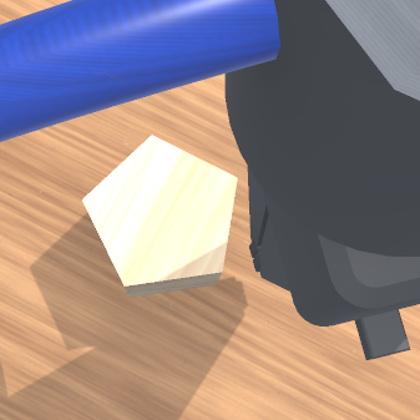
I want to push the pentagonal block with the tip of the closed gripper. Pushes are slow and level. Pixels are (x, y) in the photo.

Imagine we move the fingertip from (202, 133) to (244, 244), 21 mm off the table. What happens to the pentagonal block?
It slides, and turns clockwise by about 35° (seen from above).

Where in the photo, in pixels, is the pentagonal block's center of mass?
(163, 223)

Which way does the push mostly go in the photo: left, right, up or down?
down
